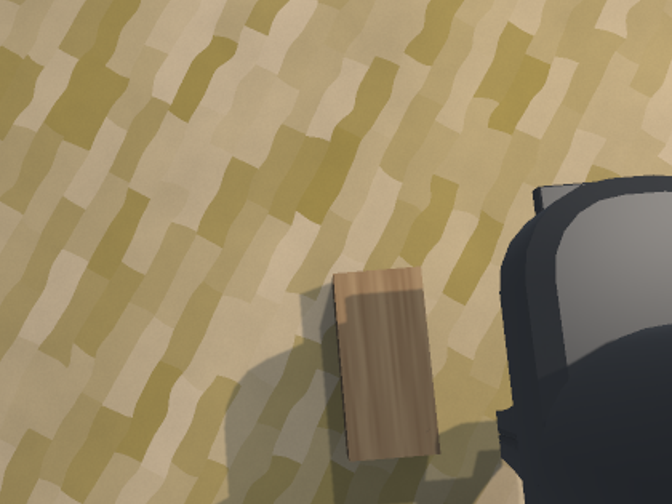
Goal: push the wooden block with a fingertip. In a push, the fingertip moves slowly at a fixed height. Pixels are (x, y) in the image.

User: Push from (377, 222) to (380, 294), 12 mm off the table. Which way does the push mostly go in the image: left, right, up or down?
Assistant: down

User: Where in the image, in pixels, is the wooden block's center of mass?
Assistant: (382, 362)

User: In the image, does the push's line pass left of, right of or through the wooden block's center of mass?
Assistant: Through it

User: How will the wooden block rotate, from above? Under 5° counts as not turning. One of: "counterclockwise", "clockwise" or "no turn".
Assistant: no turn
